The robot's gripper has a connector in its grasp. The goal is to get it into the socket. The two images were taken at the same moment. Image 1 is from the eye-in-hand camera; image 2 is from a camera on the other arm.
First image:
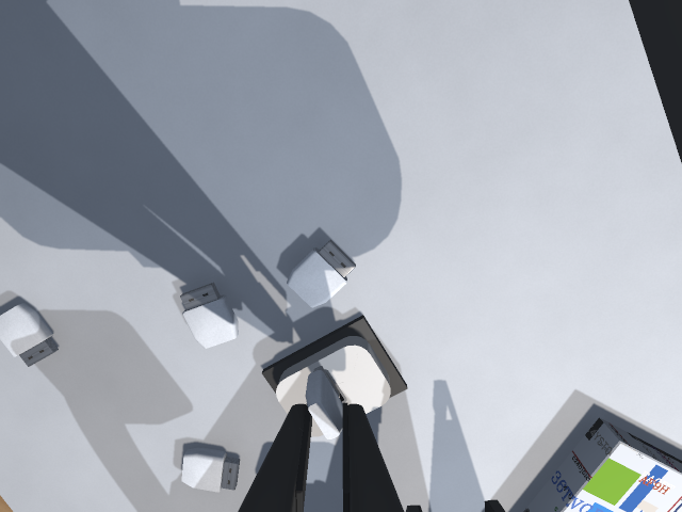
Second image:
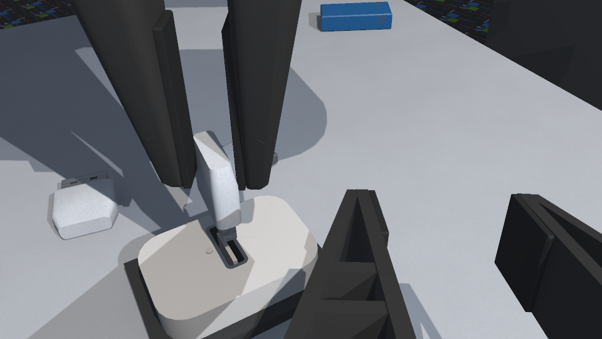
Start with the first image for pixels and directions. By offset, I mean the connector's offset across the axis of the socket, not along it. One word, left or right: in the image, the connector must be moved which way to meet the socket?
right
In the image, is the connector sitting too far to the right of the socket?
No
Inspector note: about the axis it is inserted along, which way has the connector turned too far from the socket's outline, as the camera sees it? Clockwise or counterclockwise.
clockwise
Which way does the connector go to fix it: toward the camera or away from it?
Away from the camera, 4.9 mm.
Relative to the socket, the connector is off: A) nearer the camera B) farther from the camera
A
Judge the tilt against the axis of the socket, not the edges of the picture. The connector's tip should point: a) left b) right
b
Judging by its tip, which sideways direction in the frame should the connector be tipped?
Right
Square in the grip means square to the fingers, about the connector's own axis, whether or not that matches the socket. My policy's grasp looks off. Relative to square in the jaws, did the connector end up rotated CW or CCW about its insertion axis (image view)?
CCW
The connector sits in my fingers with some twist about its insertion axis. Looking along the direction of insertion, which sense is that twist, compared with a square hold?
Counterclockwise
